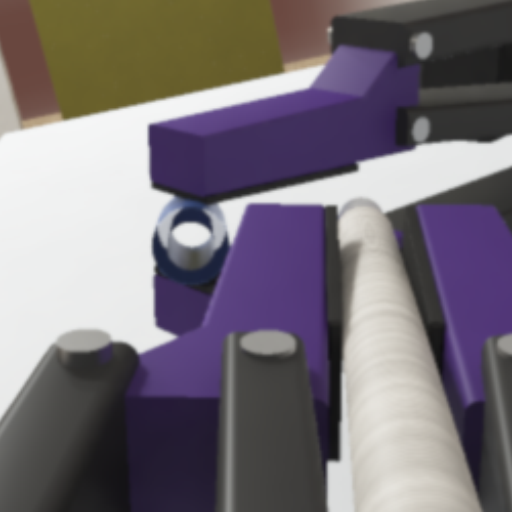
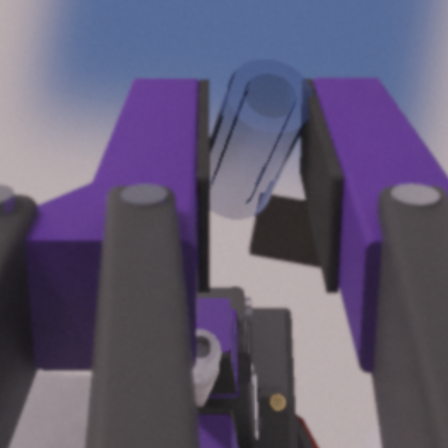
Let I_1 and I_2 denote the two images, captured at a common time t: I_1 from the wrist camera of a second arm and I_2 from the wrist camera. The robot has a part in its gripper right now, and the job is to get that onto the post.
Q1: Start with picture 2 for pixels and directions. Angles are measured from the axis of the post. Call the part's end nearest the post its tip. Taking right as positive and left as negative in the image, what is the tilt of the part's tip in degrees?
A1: -3.4°
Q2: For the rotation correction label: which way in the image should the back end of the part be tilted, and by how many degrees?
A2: Left, 3.4°
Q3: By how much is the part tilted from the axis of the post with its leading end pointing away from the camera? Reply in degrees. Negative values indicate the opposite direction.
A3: -7.0
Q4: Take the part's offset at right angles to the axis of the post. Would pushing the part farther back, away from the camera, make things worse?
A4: Yes
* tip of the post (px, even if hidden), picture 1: [360, 215]
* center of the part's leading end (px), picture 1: [190, 246]
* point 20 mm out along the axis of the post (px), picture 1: [355, 192]
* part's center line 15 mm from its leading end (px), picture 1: [191, 234]
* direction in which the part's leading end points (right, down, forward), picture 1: [0.08, 0.13, -0.99]
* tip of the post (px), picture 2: [200, 347]
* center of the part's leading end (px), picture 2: [233, 186]
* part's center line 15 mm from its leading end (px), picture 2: [252, 140]
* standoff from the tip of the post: 0.9 mm
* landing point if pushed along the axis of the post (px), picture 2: [232, 188]
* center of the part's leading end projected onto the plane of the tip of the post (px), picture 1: [190, 247]
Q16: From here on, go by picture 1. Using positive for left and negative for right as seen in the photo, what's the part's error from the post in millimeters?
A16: +25.3 mm
